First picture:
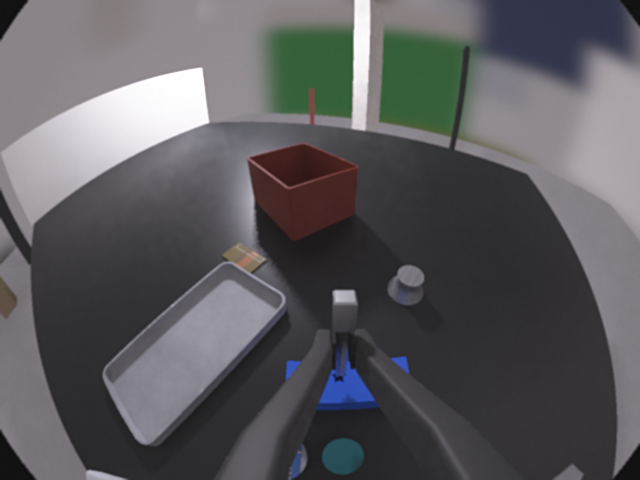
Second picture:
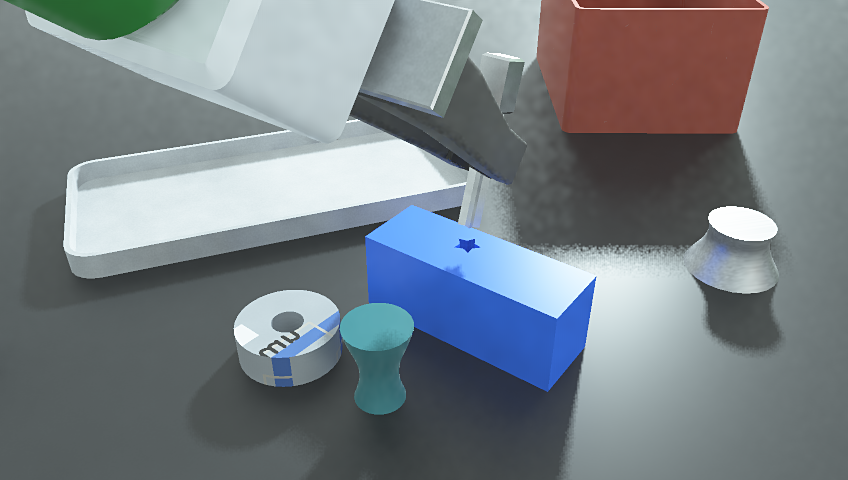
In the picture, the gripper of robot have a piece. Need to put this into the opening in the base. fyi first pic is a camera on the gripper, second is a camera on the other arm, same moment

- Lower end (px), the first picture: [339, 372]
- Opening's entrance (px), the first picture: [338, 376]
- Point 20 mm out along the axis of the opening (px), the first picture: [340, 367]
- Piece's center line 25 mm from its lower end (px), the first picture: [341, 349]
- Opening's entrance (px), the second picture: [467, 245]
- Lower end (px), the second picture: [468, 224]
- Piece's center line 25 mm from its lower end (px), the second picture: [481, 163]
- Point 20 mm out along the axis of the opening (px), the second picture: [469, 201]
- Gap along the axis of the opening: 9.6 mm
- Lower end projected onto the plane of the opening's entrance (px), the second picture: [467, 245]
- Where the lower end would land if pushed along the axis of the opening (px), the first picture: [339, 376]
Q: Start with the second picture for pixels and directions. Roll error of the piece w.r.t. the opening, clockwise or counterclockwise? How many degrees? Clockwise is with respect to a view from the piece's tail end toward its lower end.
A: 0.5 deg clockwise
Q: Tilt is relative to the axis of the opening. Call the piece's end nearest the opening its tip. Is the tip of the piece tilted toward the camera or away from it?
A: toward
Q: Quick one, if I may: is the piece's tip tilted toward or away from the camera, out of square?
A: Toward
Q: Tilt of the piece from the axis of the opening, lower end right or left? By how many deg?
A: 9.3 deg left
